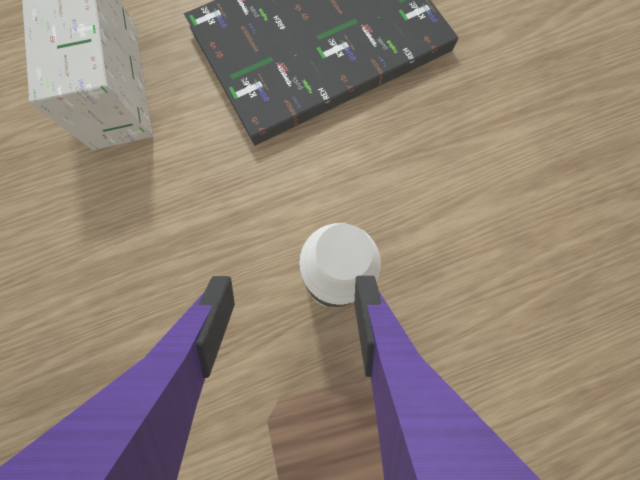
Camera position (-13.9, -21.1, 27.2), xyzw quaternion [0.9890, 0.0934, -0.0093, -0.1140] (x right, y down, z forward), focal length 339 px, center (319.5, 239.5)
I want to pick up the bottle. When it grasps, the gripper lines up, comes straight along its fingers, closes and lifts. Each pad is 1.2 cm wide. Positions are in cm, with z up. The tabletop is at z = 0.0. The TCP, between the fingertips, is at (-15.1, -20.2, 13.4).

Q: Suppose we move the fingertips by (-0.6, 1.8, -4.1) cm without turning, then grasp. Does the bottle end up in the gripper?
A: No.

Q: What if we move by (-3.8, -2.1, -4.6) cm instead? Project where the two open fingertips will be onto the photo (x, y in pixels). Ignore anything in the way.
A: (175, 323) and (268, 322)

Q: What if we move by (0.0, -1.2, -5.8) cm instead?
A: (253, 319) and (340, 319)

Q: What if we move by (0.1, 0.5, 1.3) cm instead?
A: (229, 275) and (361, 275)

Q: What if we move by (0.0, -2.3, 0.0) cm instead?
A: (218, 350) and (344, 349)

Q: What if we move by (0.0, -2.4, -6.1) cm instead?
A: (249, 342) and (336, 341)

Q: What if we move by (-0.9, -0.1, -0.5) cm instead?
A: (215, 289) and (332, 288)

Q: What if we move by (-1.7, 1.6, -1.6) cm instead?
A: (214, 253) and (320, 252)
